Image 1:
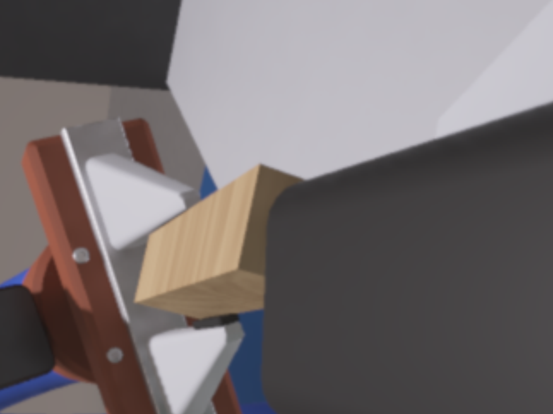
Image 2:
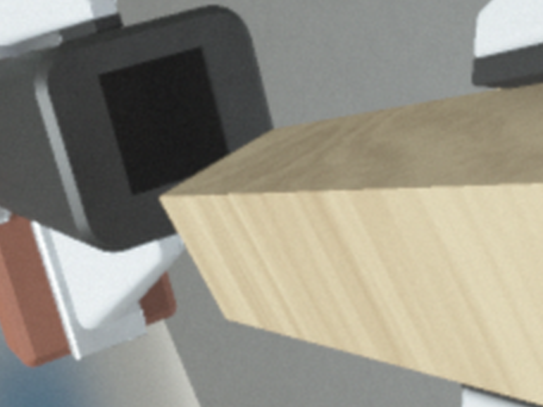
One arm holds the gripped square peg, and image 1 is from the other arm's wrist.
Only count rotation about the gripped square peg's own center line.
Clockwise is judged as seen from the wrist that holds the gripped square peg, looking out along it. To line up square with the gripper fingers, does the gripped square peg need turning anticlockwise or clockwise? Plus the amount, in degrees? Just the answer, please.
31.2° clockwise
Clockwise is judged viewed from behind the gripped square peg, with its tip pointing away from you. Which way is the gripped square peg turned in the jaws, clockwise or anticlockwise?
anticlockwise
